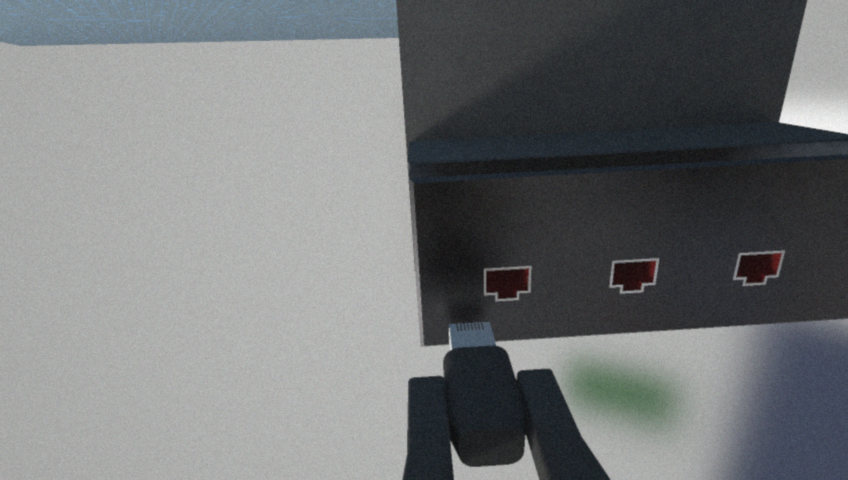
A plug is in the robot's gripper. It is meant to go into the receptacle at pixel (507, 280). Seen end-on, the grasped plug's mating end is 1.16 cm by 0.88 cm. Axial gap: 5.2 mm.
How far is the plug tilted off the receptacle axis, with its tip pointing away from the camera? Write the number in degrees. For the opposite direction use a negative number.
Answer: 0
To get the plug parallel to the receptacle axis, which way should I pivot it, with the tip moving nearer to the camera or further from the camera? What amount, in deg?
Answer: 0°
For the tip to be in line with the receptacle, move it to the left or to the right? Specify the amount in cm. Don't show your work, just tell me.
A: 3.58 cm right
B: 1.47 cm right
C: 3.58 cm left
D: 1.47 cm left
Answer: B
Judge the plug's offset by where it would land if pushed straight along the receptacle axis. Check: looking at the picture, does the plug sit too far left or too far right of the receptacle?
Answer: Too far left
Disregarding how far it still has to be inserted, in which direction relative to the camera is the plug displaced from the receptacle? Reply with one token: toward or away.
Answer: away
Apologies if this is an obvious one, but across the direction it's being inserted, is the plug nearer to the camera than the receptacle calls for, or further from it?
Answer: further
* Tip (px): [469, 332]
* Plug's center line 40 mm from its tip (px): [490, 443]
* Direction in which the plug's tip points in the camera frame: [-0.04, -0.37, 0.93]
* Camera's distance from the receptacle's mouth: 13.1 cm
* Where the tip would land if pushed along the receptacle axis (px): [467, 322]
